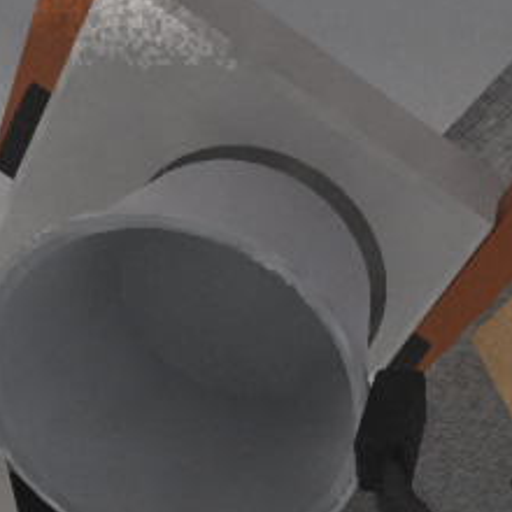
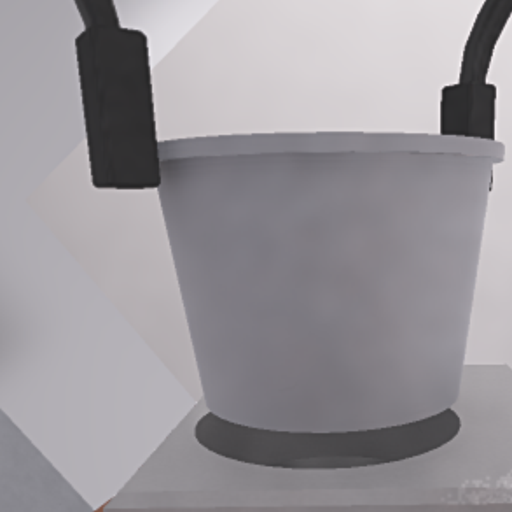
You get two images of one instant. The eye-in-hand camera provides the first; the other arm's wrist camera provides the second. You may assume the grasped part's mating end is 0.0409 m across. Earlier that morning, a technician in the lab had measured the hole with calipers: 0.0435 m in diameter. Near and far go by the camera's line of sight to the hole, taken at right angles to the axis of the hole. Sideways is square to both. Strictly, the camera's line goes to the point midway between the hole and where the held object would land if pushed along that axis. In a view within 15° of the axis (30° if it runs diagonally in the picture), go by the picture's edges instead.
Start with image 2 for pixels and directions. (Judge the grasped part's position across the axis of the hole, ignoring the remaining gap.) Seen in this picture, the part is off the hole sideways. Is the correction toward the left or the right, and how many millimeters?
Toward the left, 1 mm
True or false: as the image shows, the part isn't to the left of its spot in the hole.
True
